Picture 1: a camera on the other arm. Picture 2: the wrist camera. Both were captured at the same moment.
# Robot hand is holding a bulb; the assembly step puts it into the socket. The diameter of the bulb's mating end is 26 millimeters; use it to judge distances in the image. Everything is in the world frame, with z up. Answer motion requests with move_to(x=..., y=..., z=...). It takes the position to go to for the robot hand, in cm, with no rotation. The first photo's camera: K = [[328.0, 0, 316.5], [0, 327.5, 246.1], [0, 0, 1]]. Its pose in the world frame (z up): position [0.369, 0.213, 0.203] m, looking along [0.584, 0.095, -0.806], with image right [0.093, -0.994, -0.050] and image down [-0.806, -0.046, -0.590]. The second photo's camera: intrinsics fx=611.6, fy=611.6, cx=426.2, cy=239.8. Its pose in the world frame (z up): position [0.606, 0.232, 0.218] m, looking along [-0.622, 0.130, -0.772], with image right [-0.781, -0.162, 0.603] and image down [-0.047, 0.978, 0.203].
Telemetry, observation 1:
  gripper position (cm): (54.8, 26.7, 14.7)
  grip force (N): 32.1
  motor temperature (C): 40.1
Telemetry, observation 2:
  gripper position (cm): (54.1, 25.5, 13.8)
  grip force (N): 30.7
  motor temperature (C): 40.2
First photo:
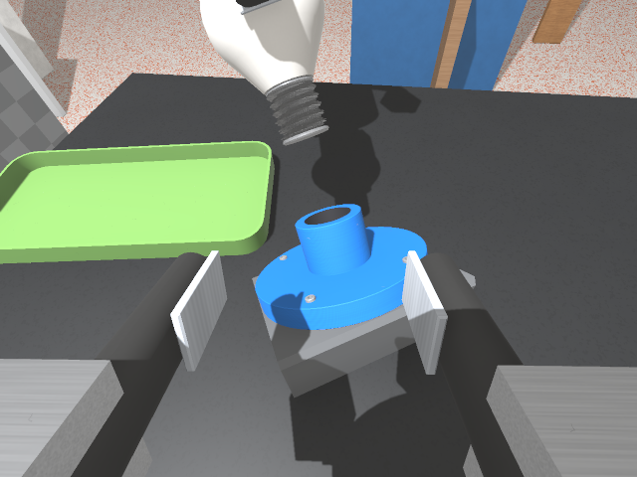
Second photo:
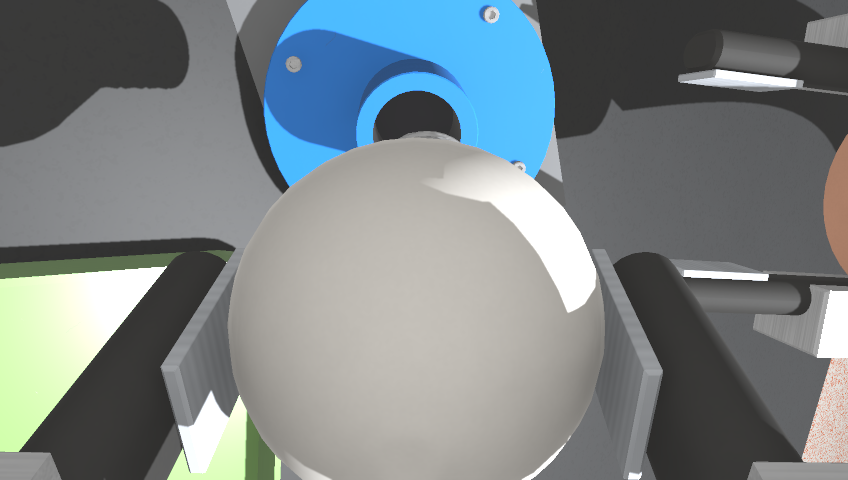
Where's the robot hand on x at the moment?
54.1
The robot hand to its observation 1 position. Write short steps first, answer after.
Now at (54.1, 25.5, 13.8)
Move by (0.7, 1.2, 0.9)
x: 54.1 + 0.7 = 54.8
y: 25.5 + 1.2 = 26.7
z: 13.8 + 0.9 = 14.7
Answer: move_to(x=54.8, y=26.7, z=14.7)
